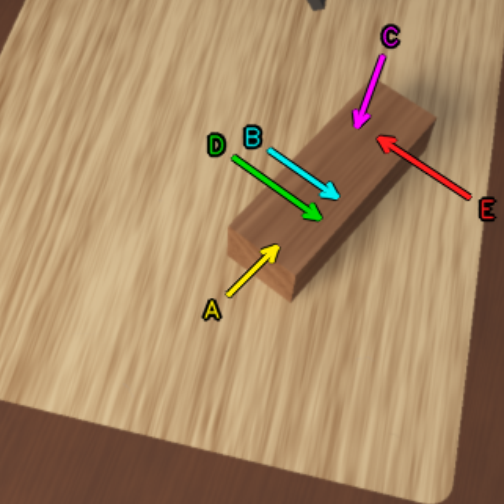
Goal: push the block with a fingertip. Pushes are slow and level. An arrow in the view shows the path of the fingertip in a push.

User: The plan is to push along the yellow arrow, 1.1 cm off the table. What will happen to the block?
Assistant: It slides along with almost no turn.
